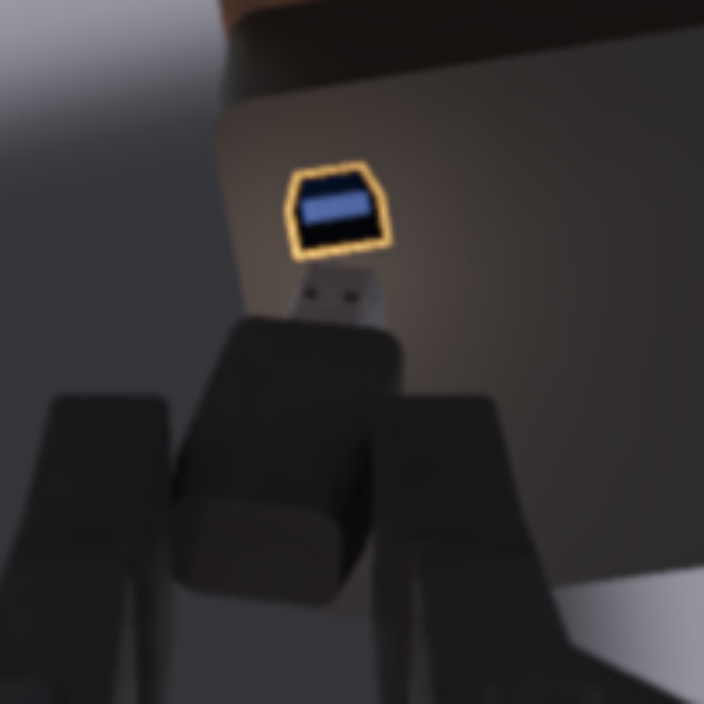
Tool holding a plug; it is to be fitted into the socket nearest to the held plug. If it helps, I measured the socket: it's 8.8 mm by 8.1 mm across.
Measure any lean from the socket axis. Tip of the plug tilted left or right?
Right

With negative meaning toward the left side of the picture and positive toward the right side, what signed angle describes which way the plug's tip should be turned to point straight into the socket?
-11°

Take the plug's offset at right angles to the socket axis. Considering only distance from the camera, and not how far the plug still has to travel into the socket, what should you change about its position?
Move it closer to the camera

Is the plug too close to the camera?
No.

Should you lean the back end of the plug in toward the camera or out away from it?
toward

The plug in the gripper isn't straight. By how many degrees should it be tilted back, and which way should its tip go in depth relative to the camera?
5°, tip away from the camera

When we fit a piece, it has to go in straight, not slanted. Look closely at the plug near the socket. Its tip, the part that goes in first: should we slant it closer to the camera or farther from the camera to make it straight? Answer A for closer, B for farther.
B

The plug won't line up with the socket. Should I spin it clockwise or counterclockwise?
Spin it 10° counterclockwise.

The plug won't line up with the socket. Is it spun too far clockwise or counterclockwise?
It's spun 10° too far clockwise.
